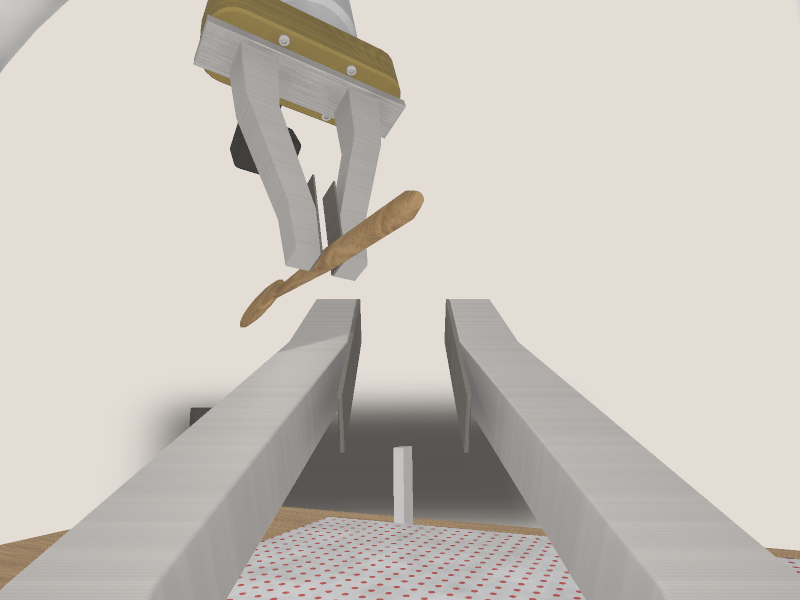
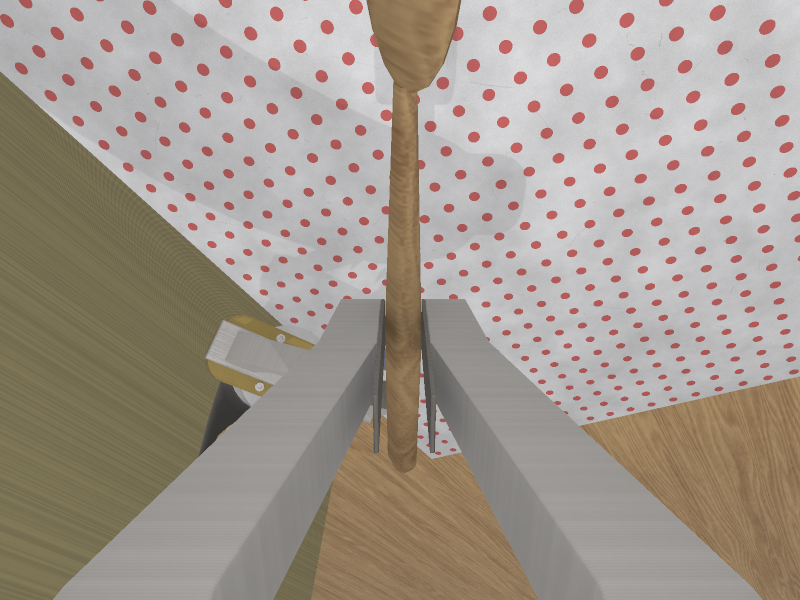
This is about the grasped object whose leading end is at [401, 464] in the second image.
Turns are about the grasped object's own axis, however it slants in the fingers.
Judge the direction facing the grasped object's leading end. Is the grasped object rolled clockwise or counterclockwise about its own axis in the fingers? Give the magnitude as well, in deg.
29° clockwise
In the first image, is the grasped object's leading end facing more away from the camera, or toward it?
Toward
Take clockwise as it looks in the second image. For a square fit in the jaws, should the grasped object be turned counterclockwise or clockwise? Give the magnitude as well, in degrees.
29° clockwise
